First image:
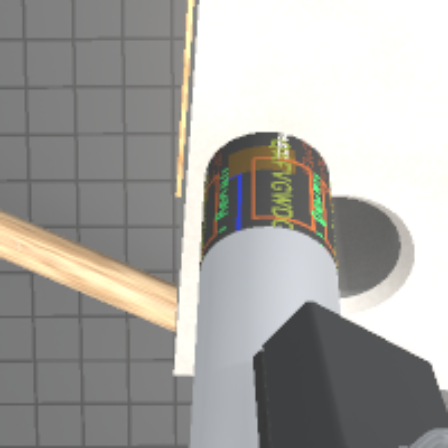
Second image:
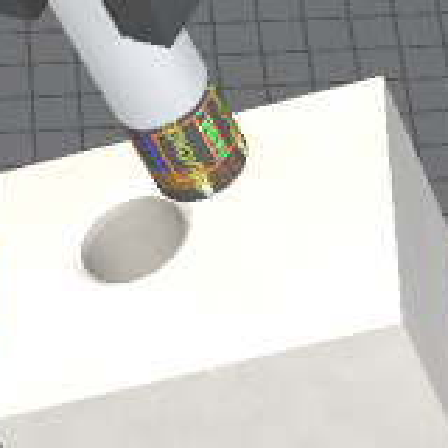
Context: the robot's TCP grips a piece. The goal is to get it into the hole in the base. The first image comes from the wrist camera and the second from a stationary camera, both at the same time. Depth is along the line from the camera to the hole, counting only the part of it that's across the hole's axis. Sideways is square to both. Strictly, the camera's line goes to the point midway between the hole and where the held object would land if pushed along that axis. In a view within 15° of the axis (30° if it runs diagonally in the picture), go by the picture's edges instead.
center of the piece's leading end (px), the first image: x=267, y=179
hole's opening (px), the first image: x=335, y=257
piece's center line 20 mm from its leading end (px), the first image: x=268, y=276
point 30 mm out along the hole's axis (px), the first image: x=353, y=409
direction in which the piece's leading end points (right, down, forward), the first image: [0.06, -0.54, 0.84]
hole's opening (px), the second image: x=129, y=232
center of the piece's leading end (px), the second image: x=202, y=165
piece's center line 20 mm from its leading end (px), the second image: x=161, y=92
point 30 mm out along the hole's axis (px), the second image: x=68, y=124
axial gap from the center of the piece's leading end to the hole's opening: 0.05 cm
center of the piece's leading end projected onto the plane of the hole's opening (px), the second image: x=203, y=167
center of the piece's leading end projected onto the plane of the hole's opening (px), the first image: x=266, y=177
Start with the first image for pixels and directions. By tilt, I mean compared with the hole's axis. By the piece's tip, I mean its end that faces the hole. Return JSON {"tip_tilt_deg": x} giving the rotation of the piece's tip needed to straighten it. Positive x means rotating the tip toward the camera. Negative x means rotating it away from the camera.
{"tip_tilt_deg": -2.0}
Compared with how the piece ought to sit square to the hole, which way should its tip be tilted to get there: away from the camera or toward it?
Away from the camera
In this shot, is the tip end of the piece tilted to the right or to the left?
It's tilted to the right.
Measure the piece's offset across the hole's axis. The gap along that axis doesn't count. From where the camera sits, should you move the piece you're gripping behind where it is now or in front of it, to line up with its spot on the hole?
Behind
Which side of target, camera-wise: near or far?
Near.
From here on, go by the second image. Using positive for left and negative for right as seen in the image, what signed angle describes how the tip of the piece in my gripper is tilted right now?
-1.6°
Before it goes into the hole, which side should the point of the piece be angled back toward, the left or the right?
It should be angled back toward the left.
